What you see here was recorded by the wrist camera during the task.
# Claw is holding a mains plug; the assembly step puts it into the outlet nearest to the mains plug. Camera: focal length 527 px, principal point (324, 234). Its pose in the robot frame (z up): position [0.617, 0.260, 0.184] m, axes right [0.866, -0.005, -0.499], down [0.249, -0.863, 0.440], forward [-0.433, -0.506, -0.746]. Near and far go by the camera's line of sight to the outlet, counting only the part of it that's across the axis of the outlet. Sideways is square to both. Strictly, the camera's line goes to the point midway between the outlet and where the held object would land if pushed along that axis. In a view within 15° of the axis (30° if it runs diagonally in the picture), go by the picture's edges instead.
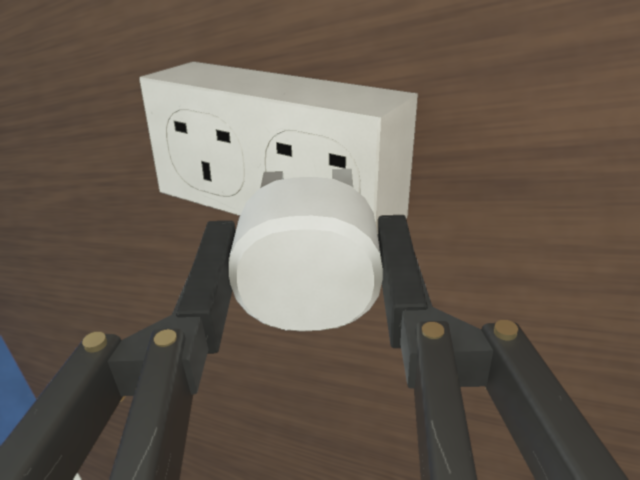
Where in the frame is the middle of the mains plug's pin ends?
(309, 200)

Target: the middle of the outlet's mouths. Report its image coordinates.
(310, 179)

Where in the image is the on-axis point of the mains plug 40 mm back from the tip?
(306, 274)

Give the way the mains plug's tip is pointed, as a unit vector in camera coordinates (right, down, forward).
[0.00, -0.56, 0.83]

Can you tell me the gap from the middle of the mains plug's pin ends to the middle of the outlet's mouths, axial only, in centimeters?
1.55 cm

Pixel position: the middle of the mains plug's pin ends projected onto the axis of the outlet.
(286, 196)

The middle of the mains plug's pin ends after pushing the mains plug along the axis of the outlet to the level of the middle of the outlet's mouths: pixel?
(332, 183)

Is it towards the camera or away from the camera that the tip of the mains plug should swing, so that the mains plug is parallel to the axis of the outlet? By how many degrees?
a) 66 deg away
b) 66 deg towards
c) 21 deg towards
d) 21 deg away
c

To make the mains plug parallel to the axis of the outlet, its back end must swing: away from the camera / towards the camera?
Away

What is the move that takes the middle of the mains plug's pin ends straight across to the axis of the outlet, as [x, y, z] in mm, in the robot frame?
[-9.1, -0.6, 0.0]

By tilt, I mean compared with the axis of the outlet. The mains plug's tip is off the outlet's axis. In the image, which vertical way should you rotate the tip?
Down

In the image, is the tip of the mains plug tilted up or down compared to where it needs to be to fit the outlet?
up

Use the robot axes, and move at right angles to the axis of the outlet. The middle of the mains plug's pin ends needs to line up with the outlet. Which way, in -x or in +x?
-x

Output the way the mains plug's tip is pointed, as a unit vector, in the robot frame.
[-0.50, 0.06, -0.87]

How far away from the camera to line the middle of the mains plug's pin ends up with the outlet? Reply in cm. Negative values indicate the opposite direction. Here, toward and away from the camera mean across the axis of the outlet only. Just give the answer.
+0.72

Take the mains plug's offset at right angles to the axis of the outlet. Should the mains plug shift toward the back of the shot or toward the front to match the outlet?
Toward the back

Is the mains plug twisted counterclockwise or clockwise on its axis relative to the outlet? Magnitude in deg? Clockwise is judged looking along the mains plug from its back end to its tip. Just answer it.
Counterclockwise, 1 deg

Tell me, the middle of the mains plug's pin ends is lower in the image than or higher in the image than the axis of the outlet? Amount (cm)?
Lower, 0.56 cm

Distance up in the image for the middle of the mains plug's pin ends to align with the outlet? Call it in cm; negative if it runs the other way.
+0.56
